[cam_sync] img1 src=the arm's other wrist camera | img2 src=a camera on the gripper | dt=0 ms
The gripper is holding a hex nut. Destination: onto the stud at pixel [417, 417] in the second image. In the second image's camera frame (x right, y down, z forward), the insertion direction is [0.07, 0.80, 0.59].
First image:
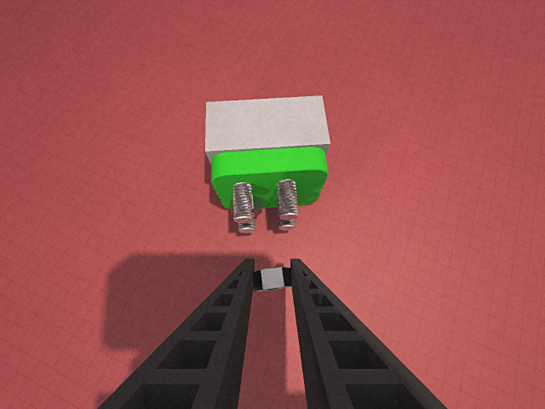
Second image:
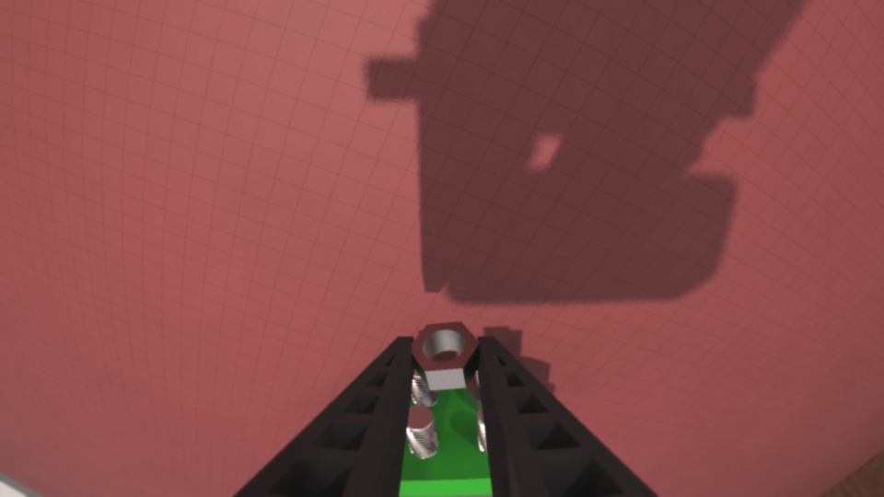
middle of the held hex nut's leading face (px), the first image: [271, 270]
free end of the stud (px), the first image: [289, 217]
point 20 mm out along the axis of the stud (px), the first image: [293, 257]
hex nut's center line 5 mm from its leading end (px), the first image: [272, 281]
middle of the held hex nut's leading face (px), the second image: [447, 365]
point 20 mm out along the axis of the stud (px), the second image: [409, 379]
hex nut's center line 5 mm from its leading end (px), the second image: [445, 354]
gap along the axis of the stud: 25.1 mm
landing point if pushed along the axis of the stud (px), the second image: [453, 415]
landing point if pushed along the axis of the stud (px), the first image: [267, 219]
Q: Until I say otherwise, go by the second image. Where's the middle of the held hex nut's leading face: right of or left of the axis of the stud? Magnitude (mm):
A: right, 10.8 mm
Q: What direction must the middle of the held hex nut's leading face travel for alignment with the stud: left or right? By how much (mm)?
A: left, 10.8 mm
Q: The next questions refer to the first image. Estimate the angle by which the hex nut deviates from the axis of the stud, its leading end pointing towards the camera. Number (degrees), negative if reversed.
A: 0
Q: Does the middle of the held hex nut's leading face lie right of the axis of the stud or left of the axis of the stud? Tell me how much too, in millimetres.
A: left, 10.9 mm
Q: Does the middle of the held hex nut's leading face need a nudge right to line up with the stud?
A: yes
